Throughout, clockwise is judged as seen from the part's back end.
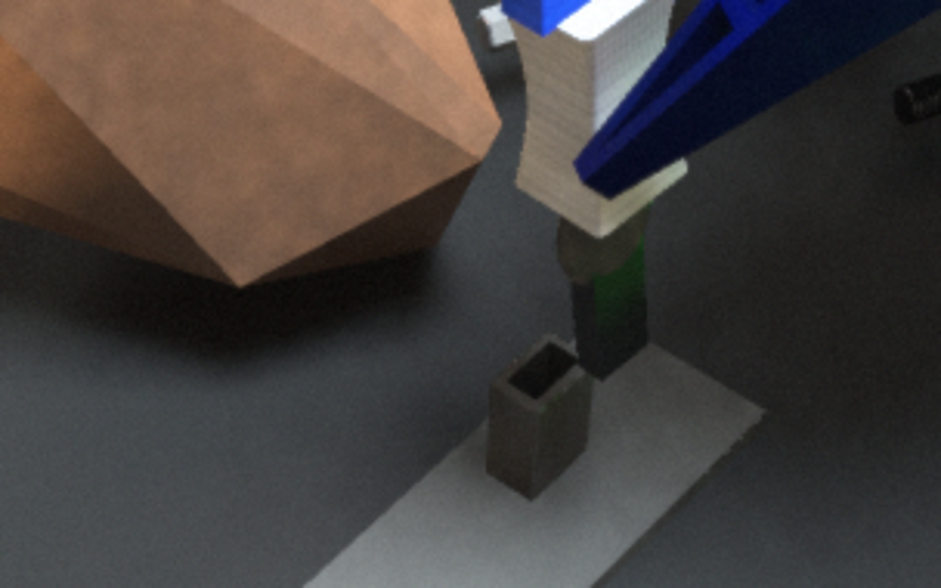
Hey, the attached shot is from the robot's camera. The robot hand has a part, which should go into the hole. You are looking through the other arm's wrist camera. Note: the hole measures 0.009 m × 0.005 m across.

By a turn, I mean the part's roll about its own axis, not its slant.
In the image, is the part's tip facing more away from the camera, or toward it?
away

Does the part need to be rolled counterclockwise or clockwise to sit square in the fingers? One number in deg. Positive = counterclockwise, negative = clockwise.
-28
